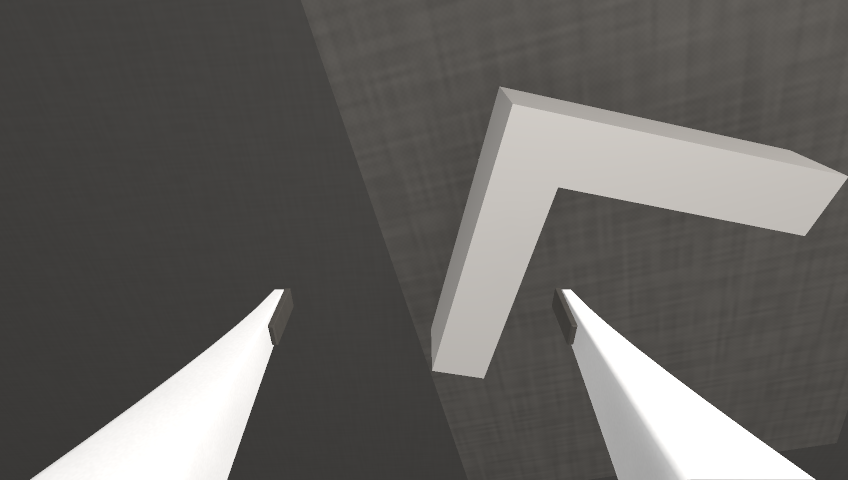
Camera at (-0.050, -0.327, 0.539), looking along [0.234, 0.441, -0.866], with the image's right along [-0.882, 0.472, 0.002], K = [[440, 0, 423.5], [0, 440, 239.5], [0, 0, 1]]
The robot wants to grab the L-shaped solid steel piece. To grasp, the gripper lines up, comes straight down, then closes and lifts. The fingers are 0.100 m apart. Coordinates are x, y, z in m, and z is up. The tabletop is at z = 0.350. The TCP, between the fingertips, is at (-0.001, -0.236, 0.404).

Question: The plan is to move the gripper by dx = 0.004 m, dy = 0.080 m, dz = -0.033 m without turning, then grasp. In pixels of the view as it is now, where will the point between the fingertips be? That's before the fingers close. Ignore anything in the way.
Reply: (488, 369)

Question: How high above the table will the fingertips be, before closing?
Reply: 0.021 m

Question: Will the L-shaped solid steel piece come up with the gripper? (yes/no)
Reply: no

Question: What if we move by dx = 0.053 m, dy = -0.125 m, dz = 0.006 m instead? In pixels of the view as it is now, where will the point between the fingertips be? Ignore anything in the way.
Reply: (38, 63)
